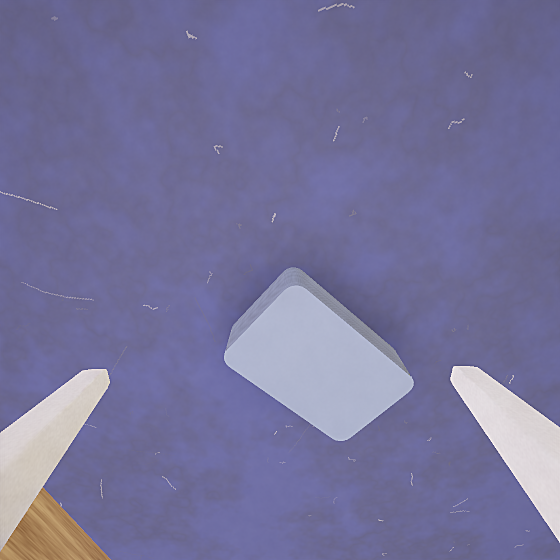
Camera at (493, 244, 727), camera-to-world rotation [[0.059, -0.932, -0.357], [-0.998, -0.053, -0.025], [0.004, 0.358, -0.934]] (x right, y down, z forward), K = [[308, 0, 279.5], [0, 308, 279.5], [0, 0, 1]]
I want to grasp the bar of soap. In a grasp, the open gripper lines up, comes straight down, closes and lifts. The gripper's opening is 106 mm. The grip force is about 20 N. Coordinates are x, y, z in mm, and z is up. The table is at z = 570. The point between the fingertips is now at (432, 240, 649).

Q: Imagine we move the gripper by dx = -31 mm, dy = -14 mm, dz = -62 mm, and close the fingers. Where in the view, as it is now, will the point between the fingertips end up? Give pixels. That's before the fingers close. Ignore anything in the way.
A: (301, 348)

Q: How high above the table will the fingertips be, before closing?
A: 17 mm

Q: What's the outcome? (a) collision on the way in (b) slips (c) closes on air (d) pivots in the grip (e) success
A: e
